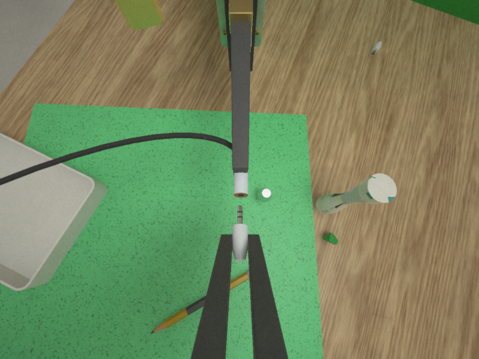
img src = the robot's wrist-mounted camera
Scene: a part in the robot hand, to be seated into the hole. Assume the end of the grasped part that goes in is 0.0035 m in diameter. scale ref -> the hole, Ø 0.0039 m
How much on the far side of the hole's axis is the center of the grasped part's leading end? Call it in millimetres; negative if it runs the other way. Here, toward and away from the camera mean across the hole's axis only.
10
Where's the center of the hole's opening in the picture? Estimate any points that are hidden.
[240, 195]
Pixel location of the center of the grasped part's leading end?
[239, 206]
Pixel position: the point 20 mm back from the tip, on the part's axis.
[240, 235]
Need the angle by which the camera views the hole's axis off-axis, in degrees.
70°
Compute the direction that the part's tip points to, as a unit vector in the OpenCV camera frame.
[0.00, -0.86, 0.51]
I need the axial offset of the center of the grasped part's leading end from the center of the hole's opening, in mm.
4 mm
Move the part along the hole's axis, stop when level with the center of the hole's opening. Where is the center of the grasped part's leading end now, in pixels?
[240, 200]
